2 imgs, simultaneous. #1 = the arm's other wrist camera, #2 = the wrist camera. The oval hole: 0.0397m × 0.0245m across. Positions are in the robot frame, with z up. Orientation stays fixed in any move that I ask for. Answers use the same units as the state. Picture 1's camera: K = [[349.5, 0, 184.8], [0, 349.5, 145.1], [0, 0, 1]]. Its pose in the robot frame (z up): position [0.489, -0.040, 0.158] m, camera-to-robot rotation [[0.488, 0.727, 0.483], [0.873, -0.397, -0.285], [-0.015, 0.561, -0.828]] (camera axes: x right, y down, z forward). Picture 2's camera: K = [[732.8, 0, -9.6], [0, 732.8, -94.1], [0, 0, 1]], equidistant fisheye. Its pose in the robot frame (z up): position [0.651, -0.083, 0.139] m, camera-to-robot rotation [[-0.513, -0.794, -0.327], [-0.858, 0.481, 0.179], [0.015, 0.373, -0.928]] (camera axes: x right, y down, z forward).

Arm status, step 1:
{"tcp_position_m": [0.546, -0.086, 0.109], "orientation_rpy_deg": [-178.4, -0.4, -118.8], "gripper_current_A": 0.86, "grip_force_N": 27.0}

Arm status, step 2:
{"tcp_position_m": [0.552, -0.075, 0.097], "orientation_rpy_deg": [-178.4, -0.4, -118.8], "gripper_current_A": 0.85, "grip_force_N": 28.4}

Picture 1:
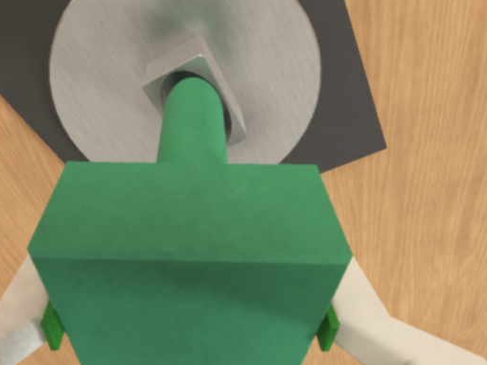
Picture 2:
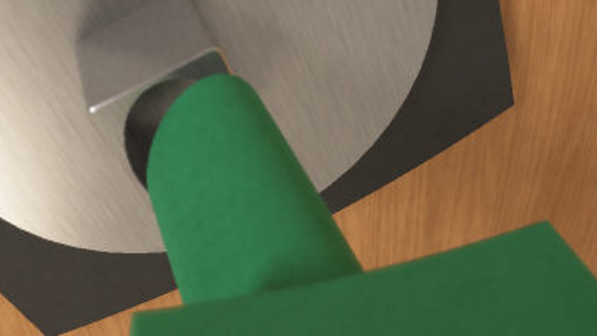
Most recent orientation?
[-178.4, -0.4, -118.8]
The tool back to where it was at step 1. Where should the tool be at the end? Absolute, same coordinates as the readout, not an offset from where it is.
[0.546, -0.086, 0.109]
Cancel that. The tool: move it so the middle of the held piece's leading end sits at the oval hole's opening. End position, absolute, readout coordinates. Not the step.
[0.551, -0.073, 0.093]
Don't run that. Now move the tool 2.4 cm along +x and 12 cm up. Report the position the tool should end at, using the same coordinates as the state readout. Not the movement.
[0.576, -0.075, 0.217]
